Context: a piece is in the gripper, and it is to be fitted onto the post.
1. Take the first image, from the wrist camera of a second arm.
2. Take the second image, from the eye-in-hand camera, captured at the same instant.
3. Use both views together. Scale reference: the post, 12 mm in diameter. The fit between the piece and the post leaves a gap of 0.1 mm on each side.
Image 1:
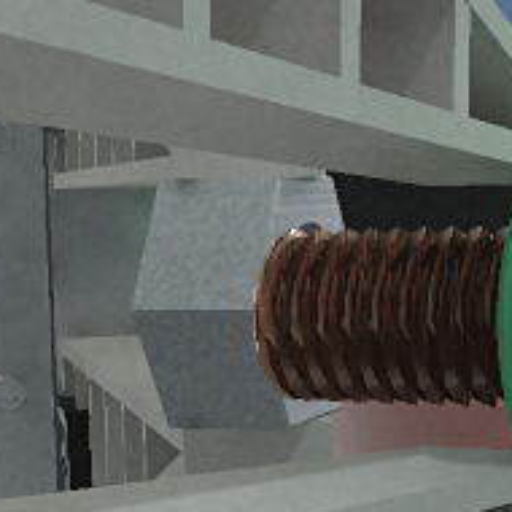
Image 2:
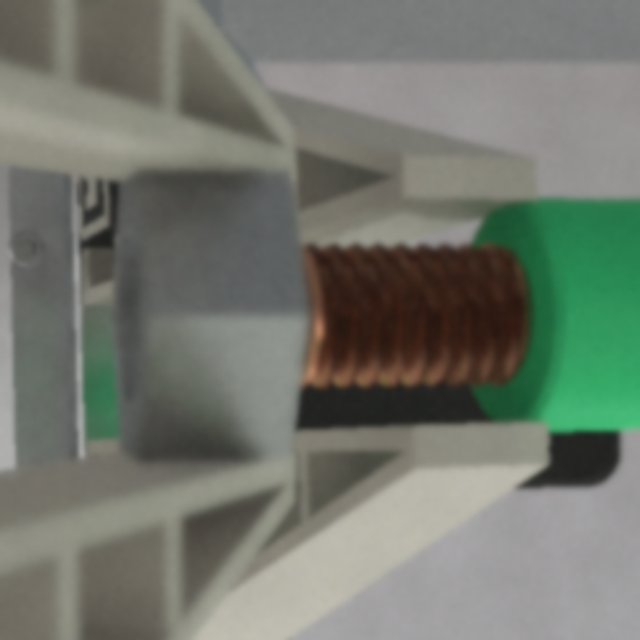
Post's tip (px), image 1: [290, 315]
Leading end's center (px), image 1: [312, 299]
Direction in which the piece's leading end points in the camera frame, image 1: [0.95, 0.00, -0.31]
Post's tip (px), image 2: [291, 316]
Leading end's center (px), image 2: [274, 316]
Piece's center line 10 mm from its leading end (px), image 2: [131, 315]
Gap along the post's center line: 6.3 mm
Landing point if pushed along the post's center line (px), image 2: [359, 315]
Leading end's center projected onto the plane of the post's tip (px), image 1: [385, 299]

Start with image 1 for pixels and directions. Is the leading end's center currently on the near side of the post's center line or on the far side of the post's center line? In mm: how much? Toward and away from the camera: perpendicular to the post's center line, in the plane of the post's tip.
Far side, 16.0 mm

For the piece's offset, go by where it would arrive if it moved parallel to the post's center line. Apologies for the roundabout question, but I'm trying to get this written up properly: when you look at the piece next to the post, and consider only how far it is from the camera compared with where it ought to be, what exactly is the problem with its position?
It's too far from the camera

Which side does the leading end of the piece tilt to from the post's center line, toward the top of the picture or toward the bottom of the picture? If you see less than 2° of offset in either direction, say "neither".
neither

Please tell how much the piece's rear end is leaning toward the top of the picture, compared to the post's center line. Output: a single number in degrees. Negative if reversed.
-1

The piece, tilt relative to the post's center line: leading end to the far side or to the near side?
Far side

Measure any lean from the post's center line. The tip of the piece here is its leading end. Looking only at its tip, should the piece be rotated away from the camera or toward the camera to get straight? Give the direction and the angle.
Toward the camera, 5°
